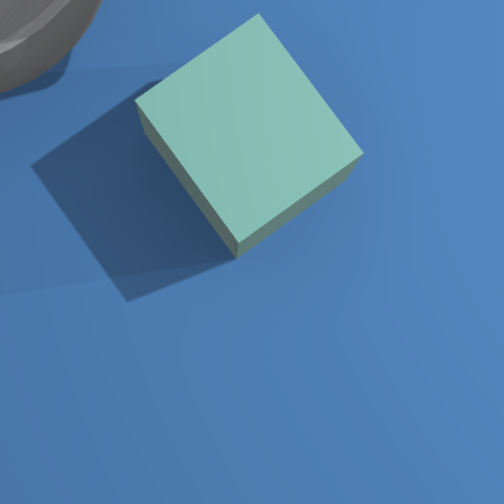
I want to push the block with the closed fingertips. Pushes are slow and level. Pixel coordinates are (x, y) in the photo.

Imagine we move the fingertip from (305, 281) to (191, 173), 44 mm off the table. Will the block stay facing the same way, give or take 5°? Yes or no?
No
